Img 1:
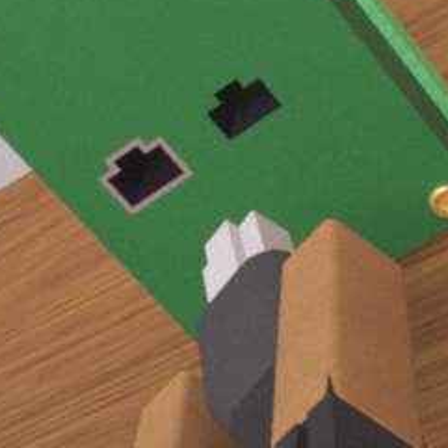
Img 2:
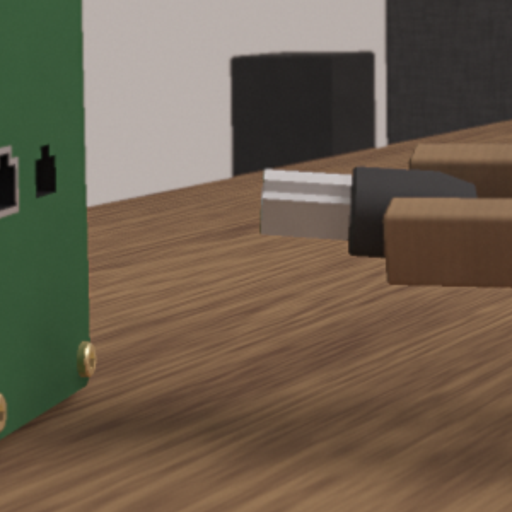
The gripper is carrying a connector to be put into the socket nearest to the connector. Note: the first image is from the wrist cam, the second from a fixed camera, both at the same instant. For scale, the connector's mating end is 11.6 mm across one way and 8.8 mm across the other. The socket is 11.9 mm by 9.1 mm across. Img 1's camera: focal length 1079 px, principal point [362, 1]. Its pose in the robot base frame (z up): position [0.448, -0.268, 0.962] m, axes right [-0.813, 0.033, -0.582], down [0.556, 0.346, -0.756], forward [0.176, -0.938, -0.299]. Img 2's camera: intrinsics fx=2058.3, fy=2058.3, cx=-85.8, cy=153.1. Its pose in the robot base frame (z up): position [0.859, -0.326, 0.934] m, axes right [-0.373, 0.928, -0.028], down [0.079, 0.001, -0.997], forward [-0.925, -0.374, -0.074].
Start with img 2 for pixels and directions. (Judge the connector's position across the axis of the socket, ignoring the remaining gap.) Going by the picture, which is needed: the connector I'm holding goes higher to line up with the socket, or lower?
higher

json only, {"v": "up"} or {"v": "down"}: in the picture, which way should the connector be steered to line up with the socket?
{"v": "up"}

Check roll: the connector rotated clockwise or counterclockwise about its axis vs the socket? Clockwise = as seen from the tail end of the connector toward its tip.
Counterclockwise

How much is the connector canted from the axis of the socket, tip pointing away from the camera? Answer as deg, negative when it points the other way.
-11
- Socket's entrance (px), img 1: [244, 109]
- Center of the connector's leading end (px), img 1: [245, 250]
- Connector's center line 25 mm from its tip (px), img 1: [271, 352]
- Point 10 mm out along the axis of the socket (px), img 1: [240, 135]
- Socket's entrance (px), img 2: [45, 176]
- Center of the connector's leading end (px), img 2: [261, 204]
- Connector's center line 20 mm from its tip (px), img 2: [380, 212]
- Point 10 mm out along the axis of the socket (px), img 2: [99, 176]
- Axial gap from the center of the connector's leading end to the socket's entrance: 39.0 mm
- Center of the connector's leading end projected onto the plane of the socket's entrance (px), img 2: [46, 202]
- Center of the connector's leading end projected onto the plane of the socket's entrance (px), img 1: [260, 128]
